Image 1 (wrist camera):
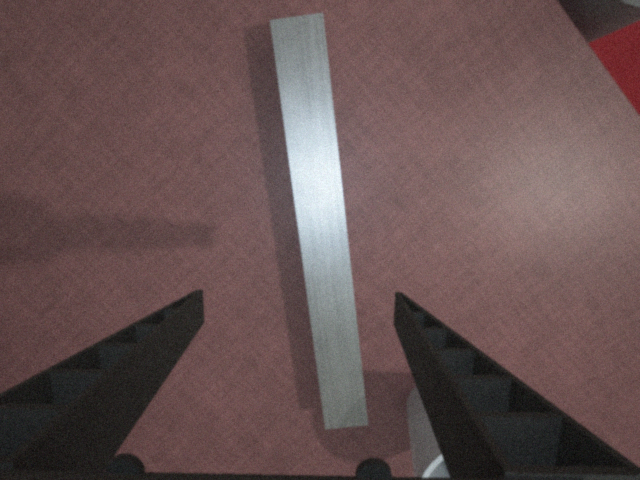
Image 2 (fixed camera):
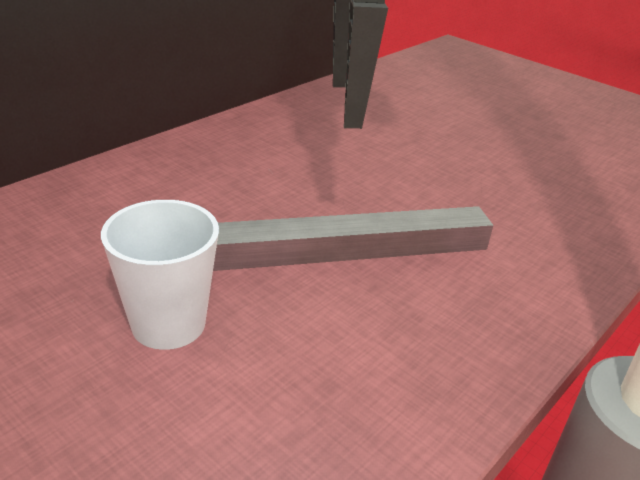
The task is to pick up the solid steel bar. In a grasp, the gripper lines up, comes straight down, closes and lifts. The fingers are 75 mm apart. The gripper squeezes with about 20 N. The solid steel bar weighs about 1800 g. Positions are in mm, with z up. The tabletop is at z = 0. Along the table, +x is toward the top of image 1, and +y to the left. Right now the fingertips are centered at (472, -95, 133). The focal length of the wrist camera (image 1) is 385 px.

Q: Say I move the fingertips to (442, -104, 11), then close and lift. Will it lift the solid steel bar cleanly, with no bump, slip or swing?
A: No

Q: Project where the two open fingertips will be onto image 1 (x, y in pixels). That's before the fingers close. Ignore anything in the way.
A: (271, 281) and (375, 283)

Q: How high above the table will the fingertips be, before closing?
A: 11 mm
